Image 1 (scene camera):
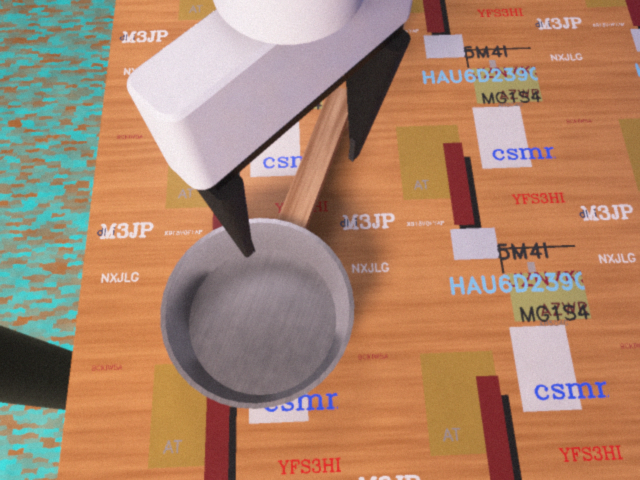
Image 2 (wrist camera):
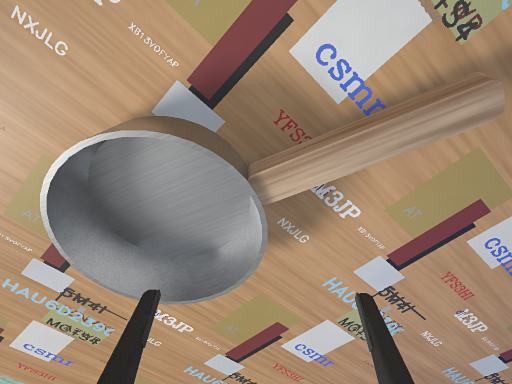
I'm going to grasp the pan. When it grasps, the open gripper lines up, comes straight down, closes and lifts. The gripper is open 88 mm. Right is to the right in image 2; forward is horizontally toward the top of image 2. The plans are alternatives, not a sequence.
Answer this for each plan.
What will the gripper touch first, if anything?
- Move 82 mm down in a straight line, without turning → Nothing
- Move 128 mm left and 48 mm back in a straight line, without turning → Nothing
